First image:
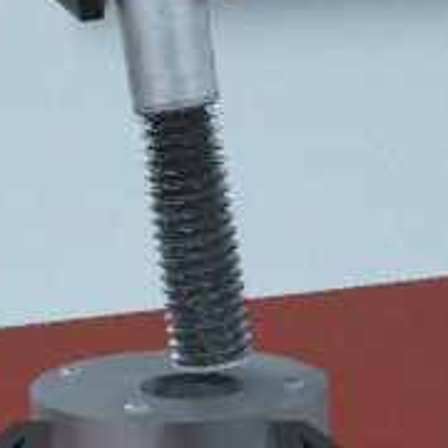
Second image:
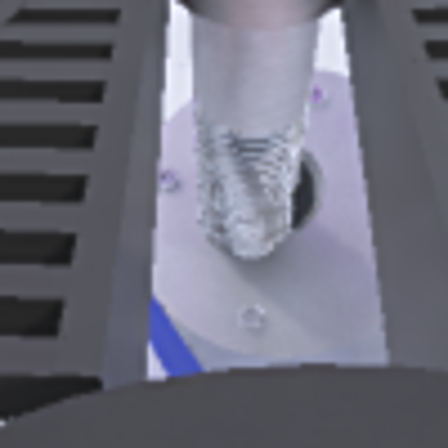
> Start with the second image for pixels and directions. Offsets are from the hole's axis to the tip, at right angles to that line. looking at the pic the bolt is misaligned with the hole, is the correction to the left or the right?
to the right

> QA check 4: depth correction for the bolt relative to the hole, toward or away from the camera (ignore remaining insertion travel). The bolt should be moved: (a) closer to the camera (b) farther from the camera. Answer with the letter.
b

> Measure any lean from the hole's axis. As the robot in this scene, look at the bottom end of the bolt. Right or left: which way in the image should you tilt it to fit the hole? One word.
right
